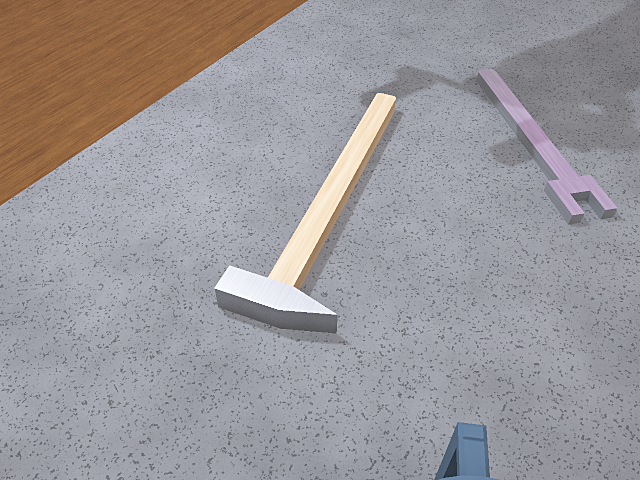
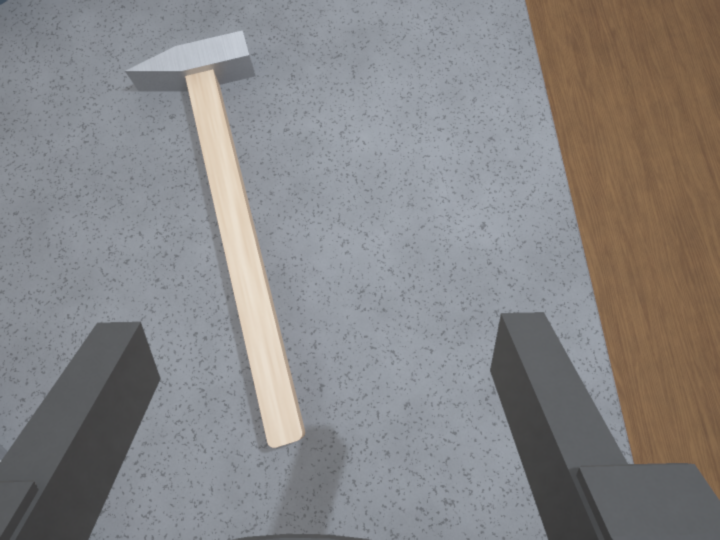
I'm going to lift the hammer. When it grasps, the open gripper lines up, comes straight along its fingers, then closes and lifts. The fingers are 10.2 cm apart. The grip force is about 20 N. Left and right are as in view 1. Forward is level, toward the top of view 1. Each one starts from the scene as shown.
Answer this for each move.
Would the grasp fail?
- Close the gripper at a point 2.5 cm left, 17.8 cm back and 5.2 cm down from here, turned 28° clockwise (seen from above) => Yes.
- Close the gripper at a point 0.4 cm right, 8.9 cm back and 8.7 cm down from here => Yes.
